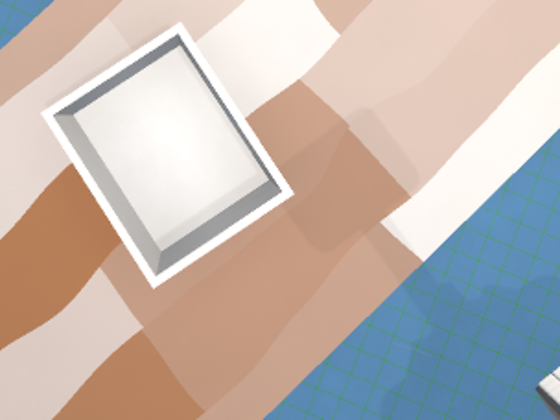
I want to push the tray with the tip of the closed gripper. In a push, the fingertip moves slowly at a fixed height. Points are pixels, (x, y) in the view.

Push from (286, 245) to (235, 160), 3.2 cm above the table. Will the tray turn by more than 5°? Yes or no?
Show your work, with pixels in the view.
In the view, it goes mostly up.
The center of mass is at (169, 149).
The push's line passes right of the center of mass.
Pushing up, right of the center of mass, turns it counterclockwise.
Answer: Yes
